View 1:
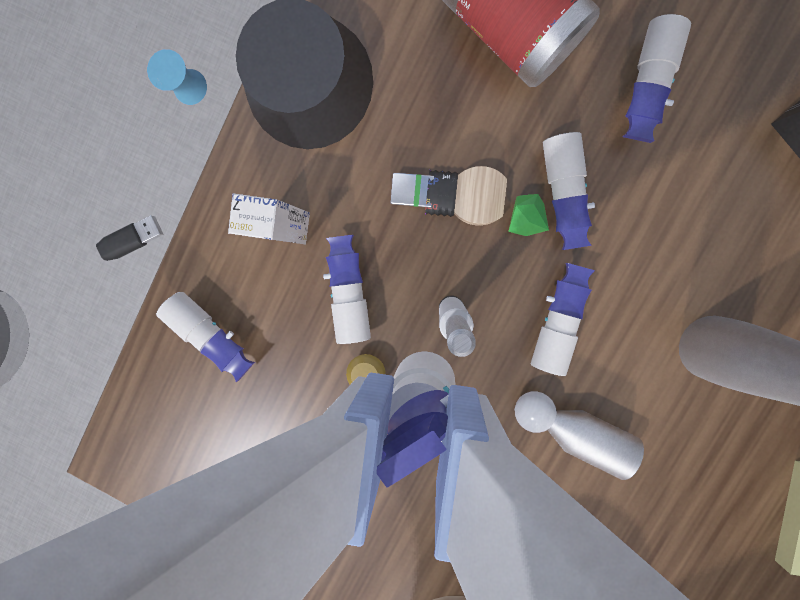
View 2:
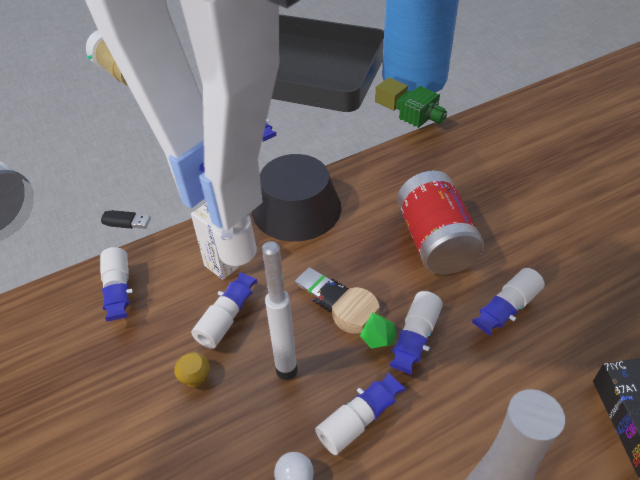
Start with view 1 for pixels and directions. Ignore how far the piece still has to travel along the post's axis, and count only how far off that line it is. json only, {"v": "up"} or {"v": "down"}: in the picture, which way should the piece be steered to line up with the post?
{"v": "up"}
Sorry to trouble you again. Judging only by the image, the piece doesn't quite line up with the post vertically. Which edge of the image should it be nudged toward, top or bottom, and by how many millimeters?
Top, 12.2 mm
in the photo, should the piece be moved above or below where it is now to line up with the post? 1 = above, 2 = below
1
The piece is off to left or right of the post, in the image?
Left
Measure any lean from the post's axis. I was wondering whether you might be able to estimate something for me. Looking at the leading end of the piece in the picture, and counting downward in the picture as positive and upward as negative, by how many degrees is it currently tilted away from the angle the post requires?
-2°
